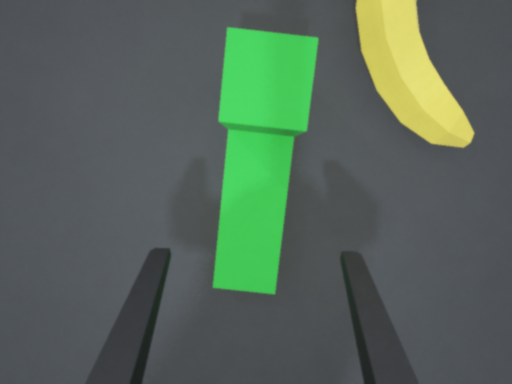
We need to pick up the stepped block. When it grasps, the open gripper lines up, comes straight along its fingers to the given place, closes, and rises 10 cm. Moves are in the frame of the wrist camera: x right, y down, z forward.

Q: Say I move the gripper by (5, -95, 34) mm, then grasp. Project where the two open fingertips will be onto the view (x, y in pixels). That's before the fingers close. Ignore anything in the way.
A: (198, 42) and (332, 44)

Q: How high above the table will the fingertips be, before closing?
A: 36 mm

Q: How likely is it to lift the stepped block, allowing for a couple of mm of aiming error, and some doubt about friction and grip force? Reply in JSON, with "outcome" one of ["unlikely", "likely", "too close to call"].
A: {"outcome": "likely"}

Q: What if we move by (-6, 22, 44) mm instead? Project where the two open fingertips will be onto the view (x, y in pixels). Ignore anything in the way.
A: (181, 279) and (308, 281)

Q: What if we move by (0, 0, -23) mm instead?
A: (151, 264) and (359, 268)
